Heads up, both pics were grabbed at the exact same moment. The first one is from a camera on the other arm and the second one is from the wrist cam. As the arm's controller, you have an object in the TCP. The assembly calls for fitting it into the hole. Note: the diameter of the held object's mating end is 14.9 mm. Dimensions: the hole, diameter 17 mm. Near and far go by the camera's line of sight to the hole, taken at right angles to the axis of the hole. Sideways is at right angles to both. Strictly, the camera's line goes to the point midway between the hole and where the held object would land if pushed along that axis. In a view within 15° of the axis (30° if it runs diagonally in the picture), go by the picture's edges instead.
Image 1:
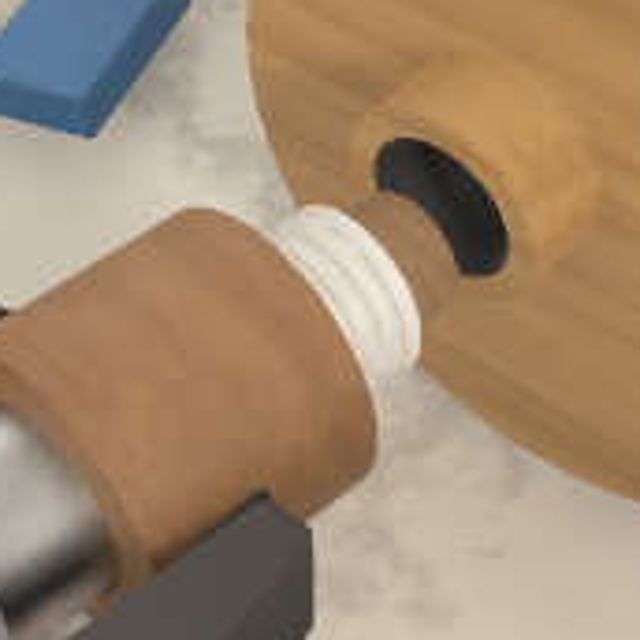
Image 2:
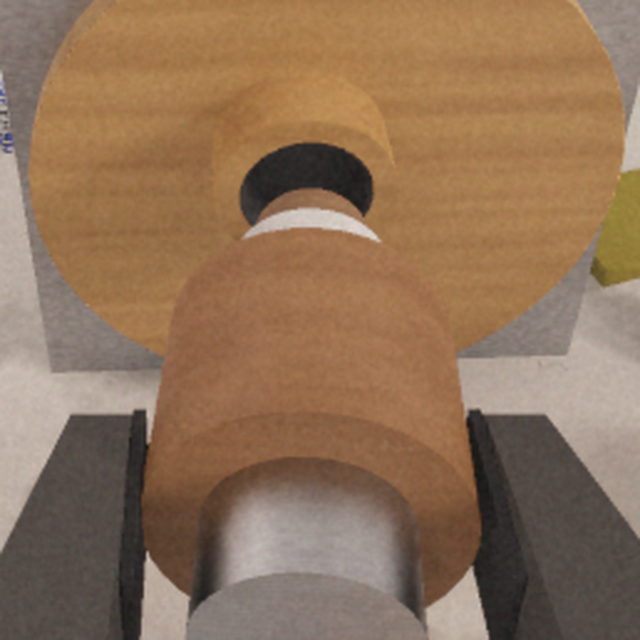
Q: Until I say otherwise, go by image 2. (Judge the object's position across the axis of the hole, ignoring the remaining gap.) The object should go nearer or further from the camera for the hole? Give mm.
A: Nearer, 2 mm.
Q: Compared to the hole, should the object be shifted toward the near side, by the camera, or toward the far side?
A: Toward the near side, 2 mm.
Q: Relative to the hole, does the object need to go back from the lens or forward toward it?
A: Forward toward the lens, 2 mm.
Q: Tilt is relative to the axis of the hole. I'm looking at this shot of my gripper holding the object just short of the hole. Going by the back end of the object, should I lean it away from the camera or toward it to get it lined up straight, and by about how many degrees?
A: Away from the camera, 5.5°
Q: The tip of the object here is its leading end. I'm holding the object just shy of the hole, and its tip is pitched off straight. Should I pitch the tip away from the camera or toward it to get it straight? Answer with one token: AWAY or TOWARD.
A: TOWARD
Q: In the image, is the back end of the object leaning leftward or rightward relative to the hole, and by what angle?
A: Leftward, 5.5°
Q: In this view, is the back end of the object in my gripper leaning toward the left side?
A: Yes
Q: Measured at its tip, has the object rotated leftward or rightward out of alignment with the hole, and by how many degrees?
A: Rightward, 5.5°
